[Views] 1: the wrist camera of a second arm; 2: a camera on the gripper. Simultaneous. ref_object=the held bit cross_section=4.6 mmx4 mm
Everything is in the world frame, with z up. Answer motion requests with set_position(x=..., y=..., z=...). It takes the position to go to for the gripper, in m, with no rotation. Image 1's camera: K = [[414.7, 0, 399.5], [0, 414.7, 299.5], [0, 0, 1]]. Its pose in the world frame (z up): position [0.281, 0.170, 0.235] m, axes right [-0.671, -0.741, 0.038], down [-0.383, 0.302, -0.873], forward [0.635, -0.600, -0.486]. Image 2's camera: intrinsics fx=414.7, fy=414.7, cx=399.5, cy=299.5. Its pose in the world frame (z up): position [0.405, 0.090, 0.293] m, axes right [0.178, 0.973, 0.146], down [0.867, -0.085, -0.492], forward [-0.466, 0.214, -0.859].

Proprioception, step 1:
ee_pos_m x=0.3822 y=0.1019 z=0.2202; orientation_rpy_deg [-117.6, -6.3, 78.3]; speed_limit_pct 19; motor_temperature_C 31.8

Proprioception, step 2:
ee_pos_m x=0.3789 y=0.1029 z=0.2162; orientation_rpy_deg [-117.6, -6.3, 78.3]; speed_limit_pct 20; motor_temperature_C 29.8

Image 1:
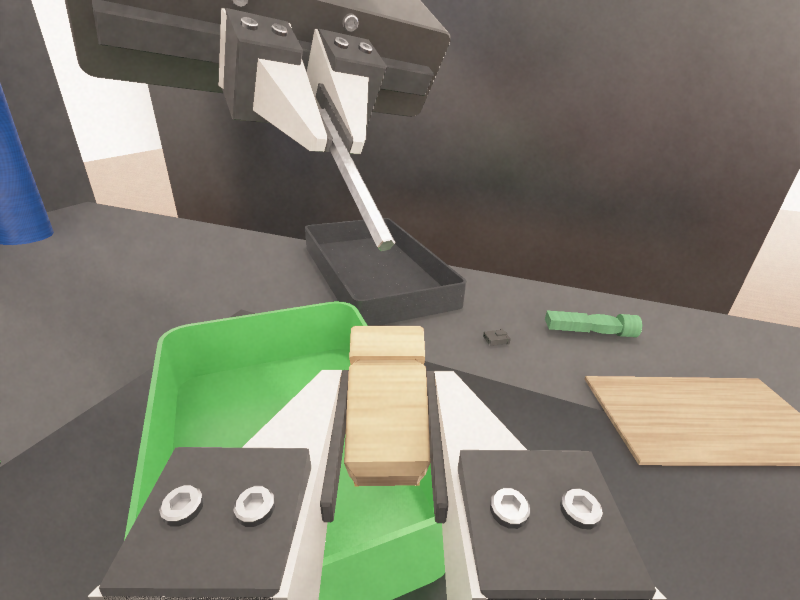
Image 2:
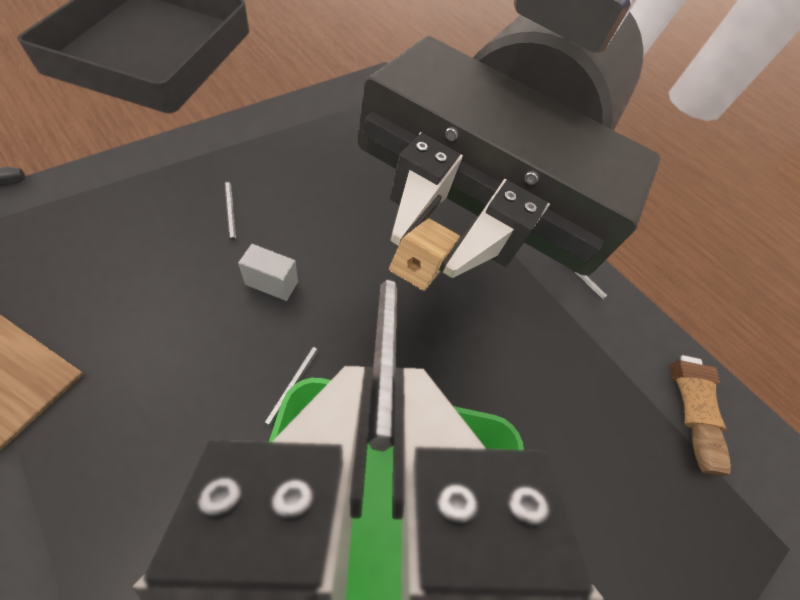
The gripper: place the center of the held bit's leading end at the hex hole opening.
set_position(x=0.3638, y=0.1153, z=0.2030)

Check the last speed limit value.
20%

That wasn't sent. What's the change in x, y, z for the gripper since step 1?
x=-0.0033 y=0.0010 z=-0.0040
